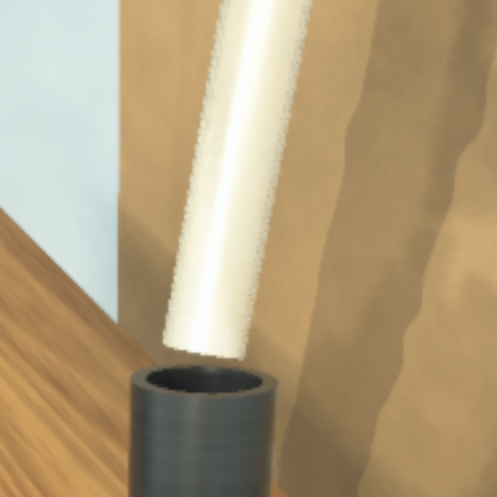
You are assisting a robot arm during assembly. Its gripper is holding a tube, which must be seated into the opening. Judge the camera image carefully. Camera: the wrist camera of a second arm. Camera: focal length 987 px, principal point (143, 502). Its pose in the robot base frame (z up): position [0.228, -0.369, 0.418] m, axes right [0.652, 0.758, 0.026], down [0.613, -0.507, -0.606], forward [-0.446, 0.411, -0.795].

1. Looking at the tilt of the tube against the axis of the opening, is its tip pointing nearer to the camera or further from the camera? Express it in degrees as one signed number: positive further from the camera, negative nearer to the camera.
-8.3

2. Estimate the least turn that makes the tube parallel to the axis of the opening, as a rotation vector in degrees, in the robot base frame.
[11, 1, 5]

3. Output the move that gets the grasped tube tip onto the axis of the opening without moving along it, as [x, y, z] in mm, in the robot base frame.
[-1.0, 1.5, -1.1]

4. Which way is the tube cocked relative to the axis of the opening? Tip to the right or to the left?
Left

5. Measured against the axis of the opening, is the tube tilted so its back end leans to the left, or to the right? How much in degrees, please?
Right, 8.1 degrees

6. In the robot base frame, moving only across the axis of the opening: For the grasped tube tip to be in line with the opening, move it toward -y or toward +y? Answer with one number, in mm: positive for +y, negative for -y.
1
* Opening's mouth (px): (204, 379)
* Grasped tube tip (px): (202, 351)
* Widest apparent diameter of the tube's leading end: 82 px
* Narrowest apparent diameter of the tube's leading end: 5 px
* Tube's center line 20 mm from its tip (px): (233, 182)
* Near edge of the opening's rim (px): (203, 393)
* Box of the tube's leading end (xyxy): [162, 344, 243, 359]
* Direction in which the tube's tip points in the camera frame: [-0.17, 0.96, 0.21]
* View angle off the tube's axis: 86.9 degrees
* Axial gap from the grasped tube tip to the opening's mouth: 4 mm
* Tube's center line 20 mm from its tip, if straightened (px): (209, 179)
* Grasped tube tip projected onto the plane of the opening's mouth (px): (201, 383)
